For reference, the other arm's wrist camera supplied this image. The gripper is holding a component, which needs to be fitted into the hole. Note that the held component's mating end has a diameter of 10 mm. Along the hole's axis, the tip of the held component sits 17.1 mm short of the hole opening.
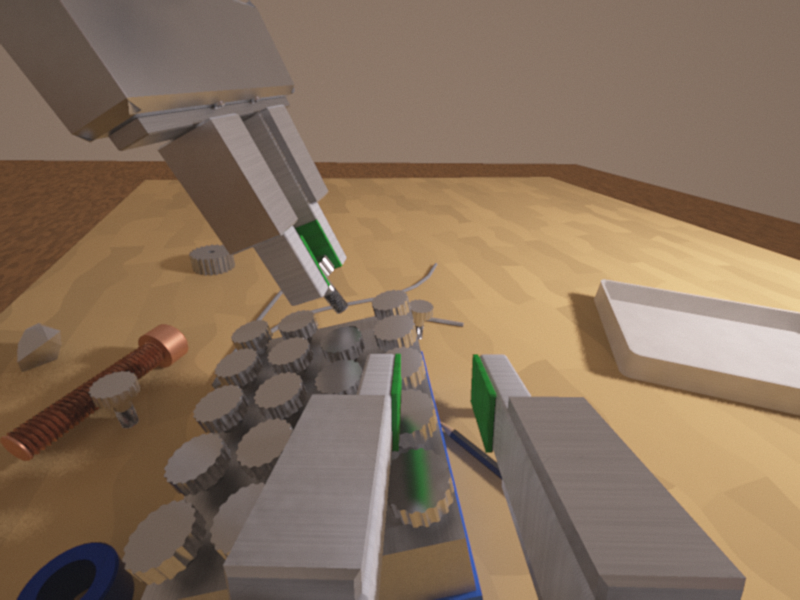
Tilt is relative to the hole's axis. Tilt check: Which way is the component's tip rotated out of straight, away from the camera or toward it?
The tip is rotated 8° toward the camera.
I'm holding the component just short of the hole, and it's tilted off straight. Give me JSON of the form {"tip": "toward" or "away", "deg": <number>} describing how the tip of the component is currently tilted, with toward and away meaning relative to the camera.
{"tip": "toward", "deg": 8}
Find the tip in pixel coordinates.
x=342, y=309
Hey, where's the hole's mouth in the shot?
x=349, y=330
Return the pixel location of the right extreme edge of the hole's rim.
x=357, y=327
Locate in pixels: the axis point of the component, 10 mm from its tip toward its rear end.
x=333, y=297
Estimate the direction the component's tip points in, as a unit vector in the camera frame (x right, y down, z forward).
[0.51, 0.74, 0.43]
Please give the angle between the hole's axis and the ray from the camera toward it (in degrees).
57
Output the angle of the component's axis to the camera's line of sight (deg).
69
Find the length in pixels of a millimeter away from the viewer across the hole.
0.8
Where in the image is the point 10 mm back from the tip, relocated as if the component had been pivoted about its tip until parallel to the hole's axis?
x=338, y=296
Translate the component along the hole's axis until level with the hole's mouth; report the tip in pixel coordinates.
x=349, y=330
